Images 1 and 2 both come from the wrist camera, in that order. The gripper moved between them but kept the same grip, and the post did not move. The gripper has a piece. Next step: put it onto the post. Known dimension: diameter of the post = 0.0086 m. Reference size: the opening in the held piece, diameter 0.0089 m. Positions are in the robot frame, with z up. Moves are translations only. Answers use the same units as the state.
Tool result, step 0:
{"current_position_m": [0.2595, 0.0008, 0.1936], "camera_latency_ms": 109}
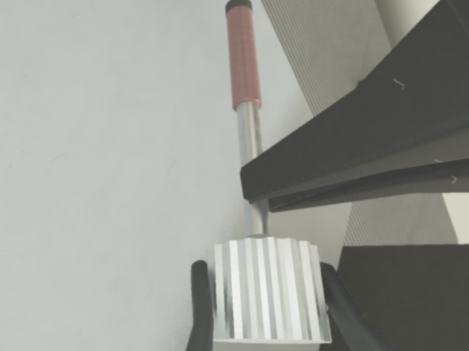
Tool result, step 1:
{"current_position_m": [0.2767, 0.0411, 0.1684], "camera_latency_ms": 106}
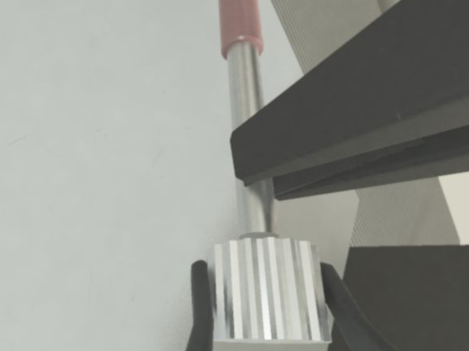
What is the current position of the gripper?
[0.2767, 0.0411, 0.1684]
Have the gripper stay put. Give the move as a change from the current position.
[0.0000, 0.0000, 0.0000]
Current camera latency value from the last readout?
106 ms
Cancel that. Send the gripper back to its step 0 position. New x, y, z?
[0.2595, 0.0008, 0.1936]
